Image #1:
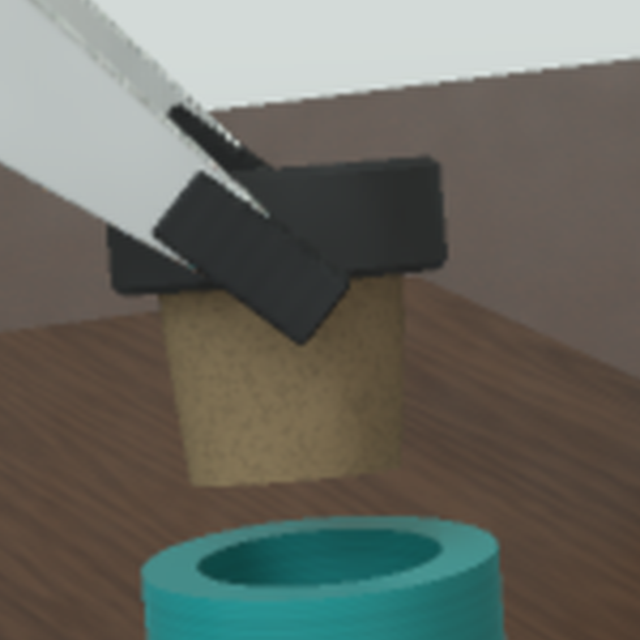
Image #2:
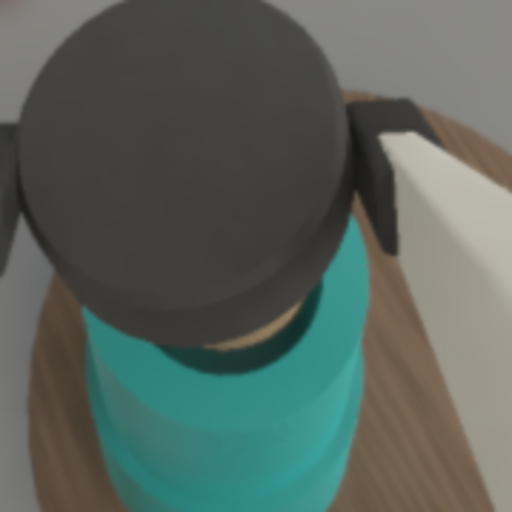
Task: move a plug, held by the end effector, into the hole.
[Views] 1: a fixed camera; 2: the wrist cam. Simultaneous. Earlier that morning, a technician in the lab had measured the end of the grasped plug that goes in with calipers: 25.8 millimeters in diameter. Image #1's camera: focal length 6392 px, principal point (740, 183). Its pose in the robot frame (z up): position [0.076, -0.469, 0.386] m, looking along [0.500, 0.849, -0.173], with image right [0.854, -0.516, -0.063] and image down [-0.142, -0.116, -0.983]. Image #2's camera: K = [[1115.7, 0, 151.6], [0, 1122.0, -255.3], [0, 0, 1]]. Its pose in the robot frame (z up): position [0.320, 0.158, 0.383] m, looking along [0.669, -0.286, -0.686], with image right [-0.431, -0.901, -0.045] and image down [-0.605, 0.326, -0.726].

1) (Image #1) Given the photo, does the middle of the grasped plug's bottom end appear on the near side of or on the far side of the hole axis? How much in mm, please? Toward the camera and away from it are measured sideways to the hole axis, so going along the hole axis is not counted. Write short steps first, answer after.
Image #1: leading end at (296, 475), hole at (319, 557)
Image #2: leading end at (224, 251), hole at (223, 266)
Let g be the gap along the axis, d the offset away from image #1's camera, and s the offset to the right in image #1
s ≈ -1.8 mm
In image #1 it looks 8.9 mm out along the axis: 0.97 g + 0.23 d = 8.9
In image #2 it looks 0.2 mm across the axis (right is positive): -1.0 d - 0.03 s = 0.2
Solving: g = 9.2 mm, d = -0.1 mm
Answer: 0.1 mm to the near side
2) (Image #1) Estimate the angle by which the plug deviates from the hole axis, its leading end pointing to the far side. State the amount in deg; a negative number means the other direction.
-9
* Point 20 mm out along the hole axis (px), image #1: (305, 374)
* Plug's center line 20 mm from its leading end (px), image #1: (281, 288)
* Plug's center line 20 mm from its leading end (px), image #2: (196, 180)
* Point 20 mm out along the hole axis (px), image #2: (222, 198)
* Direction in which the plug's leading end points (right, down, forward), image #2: [0.21, 0.71, 0.67]
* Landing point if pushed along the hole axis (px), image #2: (224, 280)
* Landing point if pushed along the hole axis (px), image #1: (302, 559)
